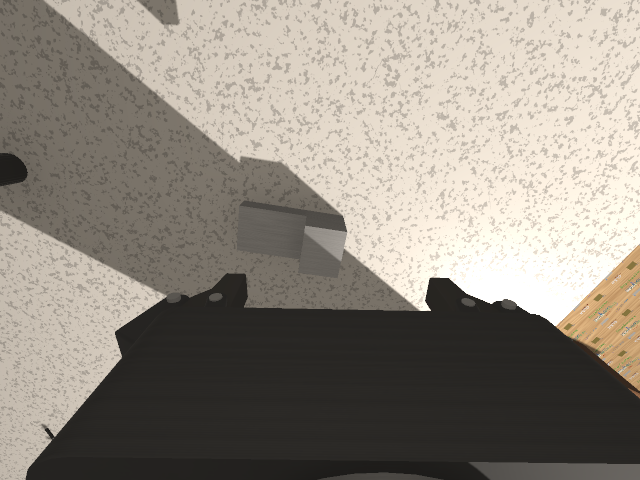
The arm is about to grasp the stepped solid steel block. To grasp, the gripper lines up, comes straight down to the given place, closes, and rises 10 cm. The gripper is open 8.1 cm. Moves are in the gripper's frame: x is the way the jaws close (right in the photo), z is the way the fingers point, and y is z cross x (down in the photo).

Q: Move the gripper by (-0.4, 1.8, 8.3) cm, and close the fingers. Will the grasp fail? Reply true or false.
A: false

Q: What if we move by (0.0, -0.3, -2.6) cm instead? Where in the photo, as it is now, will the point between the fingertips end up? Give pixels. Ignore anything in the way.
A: (342, 320)

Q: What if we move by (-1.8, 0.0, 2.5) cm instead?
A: (300, 262)

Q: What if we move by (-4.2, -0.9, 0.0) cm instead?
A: (241, 268)

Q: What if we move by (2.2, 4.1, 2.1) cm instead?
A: (369, 329)
